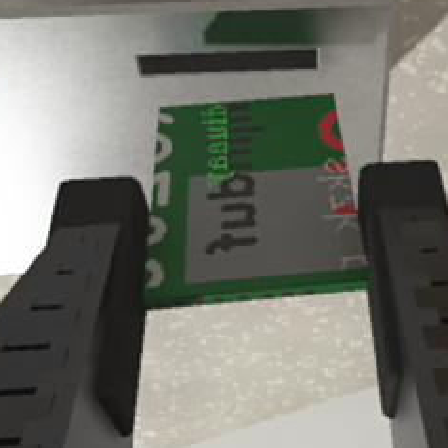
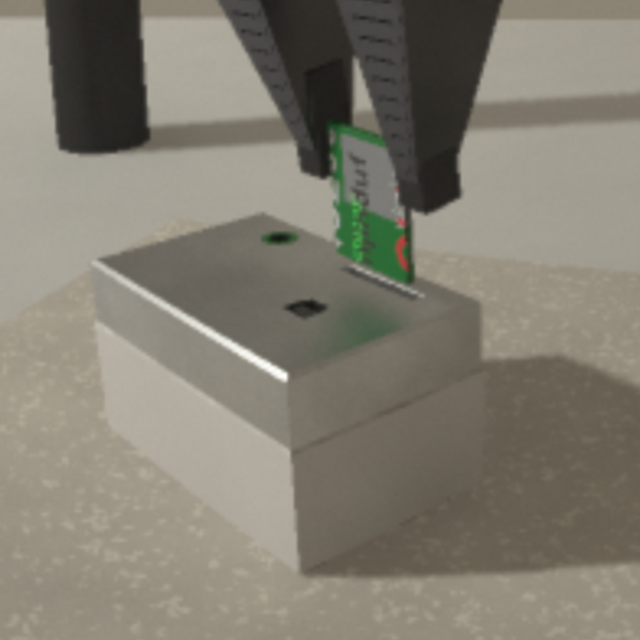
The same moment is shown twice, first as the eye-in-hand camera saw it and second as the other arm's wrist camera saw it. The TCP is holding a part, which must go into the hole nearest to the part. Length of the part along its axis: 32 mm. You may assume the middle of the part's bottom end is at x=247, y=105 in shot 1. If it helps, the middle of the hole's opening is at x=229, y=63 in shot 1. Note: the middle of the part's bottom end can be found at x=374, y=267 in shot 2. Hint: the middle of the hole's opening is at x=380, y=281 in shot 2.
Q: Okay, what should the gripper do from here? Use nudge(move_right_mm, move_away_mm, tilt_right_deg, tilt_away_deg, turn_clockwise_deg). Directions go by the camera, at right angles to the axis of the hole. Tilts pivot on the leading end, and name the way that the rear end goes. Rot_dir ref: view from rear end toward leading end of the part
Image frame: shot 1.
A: nudge(-2.8, -3.3, -3, -3, 1)
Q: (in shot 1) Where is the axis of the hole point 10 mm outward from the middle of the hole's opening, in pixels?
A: x=227, y=105
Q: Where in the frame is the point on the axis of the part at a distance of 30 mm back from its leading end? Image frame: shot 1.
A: x=257, y=280
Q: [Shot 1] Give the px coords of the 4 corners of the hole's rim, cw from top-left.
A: x=137, y=57, x=318, y=49, x=318, y=69, x=142, y=76
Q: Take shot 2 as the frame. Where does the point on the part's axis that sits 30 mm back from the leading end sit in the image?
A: x=367, y=141
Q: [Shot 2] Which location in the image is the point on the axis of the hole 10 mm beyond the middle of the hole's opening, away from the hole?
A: x=378, y=241
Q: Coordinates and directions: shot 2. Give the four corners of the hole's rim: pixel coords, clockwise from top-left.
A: x=340, y=268, x=350, y=265, x=422, y=295, x=412, y=299
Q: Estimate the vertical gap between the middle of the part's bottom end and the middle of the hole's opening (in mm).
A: 5.3 mm
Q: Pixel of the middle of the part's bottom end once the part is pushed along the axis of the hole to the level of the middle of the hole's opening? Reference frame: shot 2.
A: x=375, y=289
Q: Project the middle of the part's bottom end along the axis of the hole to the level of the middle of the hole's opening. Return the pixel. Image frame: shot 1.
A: x=248, y=83
